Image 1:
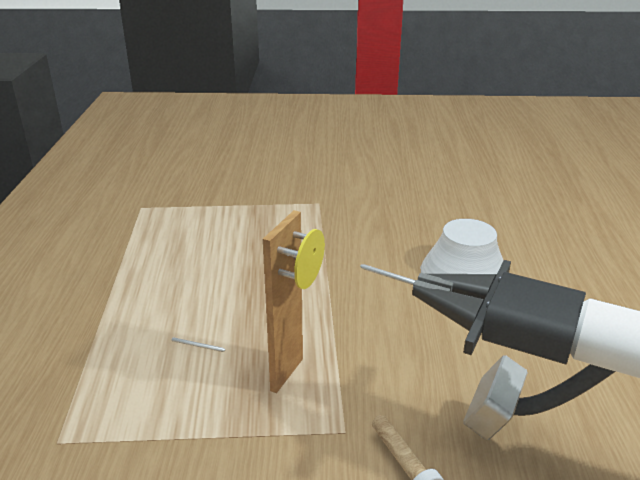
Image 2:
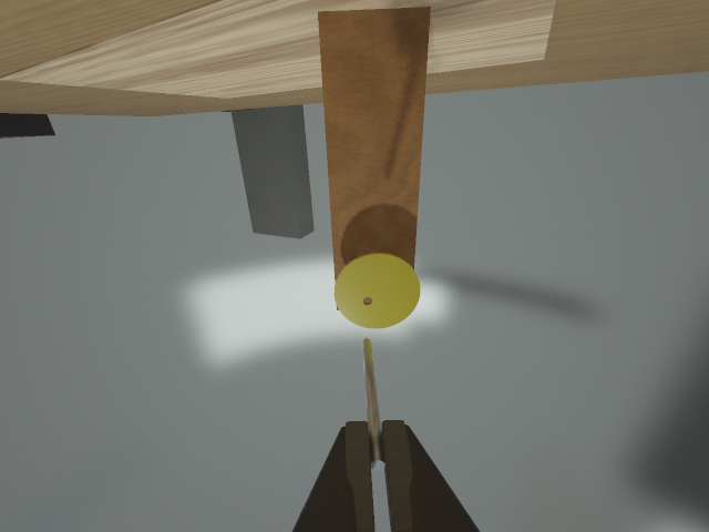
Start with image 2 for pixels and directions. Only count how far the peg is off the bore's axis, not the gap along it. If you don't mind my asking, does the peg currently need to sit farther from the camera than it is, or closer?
farther
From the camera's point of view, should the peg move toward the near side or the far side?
Toward the far side.
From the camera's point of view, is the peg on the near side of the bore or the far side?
The near side.
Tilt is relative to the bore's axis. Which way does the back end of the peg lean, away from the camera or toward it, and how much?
Toward the camera, 2.8 degrees.
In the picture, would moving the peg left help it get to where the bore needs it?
No
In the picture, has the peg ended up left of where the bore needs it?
Yes
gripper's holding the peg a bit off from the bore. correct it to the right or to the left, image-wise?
to the right
